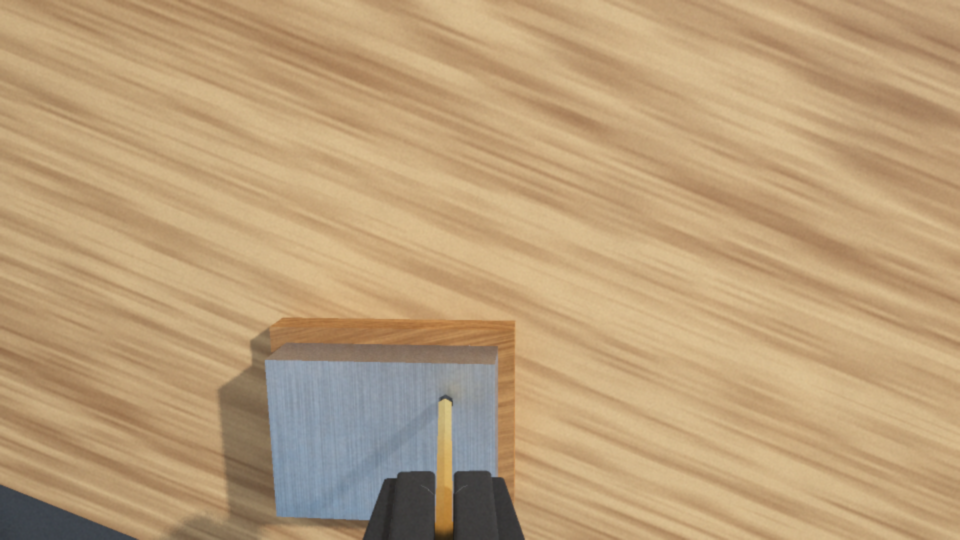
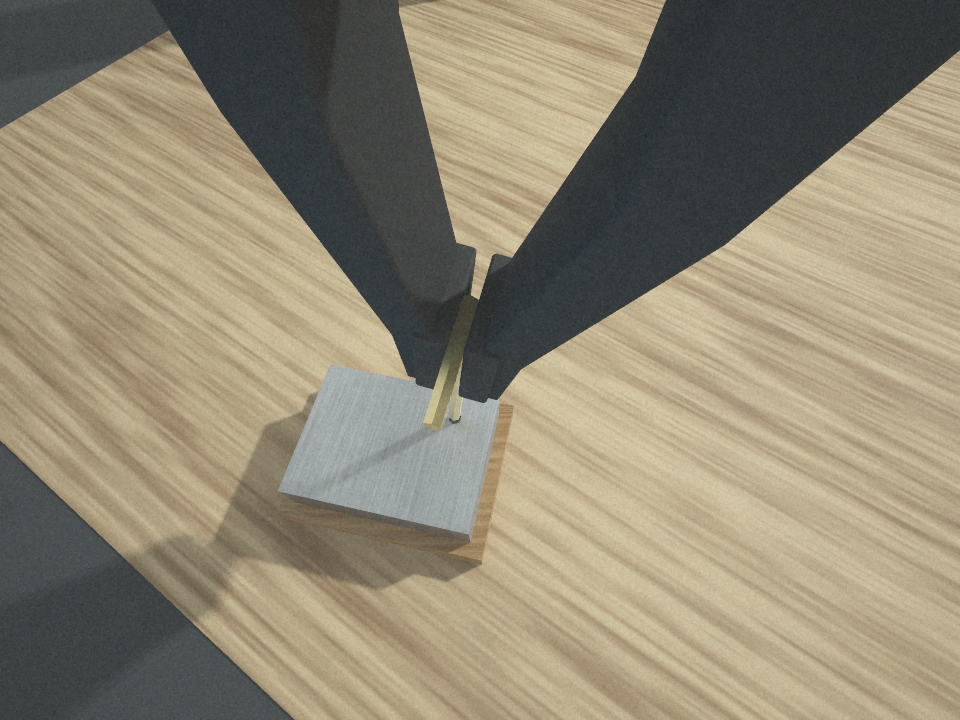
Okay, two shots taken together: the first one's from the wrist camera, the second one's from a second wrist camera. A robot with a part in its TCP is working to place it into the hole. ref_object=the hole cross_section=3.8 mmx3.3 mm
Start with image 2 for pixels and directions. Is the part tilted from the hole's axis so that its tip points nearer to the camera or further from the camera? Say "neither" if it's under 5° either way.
Further
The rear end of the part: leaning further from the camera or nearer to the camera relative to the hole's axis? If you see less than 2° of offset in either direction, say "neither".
Nearer
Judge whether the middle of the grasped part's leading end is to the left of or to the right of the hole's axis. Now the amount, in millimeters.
0.1 mm right
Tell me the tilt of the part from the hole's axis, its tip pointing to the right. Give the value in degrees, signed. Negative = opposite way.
-5.1
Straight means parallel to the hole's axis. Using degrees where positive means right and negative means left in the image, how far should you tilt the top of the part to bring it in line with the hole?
-5.1°
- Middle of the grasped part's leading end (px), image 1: (444, 404)
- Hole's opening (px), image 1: (445, 402)
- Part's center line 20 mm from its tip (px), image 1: (444, 451)
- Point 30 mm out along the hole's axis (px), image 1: (424, 465)
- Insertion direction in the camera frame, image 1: [0.08, -0.19, 0.98]
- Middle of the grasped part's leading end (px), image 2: (454, 415)
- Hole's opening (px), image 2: (454, 418)
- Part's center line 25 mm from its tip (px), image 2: (458, 385)
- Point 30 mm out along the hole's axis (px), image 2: (446, 370)
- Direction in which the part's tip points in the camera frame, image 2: [-0.09, 0.38, 0.92]
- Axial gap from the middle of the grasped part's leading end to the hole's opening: 1.8 mm
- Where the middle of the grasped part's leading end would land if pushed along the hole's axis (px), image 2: (455, 418)
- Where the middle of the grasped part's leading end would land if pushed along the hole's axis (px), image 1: (445, 401)
